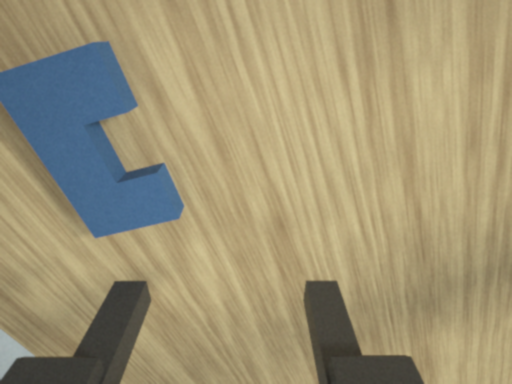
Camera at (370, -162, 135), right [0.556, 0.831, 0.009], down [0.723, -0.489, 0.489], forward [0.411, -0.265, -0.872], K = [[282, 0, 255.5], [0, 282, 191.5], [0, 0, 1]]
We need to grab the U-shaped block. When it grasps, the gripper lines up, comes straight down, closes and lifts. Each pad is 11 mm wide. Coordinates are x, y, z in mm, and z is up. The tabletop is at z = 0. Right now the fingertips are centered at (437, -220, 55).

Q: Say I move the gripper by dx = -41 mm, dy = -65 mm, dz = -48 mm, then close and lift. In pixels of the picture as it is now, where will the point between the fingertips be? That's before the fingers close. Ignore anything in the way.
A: (93, 222)

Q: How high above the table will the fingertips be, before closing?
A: 8 mm

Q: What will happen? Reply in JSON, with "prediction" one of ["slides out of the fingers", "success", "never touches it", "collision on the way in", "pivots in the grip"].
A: {"prediction": "collision on the way in"}
